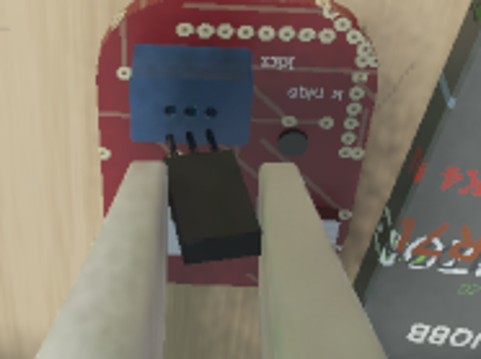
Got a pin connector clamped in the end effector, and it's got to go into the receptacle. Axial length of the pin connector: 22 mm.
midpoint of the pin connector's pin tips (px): (189, 134)
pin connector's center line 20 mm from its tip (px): (219, 235)
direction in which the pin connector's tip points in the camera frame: [-0.19, -0.63, 0.75]
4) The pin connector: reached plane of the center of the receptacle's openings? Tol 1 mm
yes
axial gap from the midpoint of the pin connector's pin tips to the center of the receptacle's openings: 1 mm
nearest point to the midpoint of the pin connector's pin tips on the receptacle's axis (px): (190, 115)
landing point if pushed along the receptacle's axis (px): (189, 131)
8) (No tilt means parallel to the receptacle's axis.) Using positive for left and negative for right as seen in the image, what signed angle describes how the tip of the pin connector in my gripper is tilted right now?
10.8°
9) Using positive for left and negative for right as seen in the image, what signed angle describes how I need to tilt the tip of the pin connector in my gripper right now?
-10.8°
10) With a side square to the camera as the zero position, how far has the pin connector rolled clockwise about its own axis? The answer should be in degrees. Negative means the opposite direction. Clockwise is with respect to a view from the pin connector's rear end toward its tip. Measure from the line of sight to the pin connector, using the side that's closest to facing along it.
12.6
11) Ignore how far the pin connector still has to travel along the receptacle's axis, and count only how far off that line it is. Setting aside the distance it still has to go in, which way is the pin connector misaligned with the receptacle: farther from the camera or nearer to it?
Farther
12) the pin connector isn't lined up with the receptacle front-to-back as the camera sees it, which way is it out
back, away from the camera
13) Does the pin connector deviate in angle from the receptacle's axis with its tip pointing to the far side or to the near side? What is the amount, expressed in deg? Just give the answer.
far side, 4.3°
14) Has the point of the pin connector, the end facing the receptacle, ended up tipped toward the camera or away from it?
Away from it
